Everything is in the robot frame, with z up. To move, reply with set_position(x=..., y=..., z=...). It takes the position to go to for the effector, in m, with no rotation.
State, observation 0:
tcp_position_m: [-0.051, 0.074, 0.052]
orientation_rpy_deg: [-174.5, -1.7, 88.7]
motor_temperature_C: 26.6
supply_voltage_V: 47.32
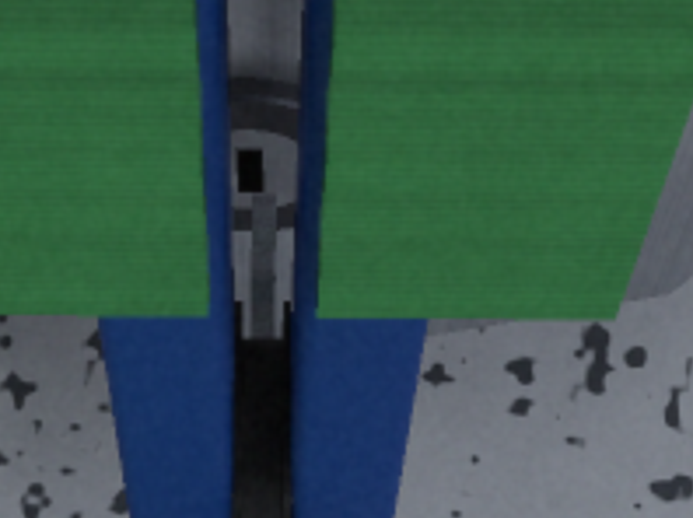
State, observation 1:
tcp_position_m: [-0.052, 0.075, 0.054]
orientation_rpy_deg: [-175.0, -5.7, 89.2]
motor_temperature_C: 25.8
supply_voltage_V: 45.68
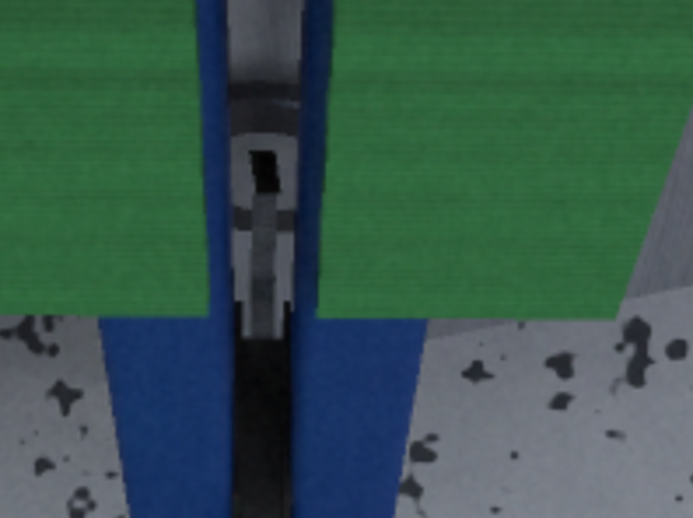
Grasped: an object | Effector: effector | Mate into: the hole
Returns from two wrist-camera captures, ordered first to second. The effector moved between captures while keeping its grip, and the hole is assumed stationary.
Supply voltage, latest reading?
45.68 V
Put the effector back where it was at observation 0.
set_position(x=-0.051, y=0.074, z=0.052)
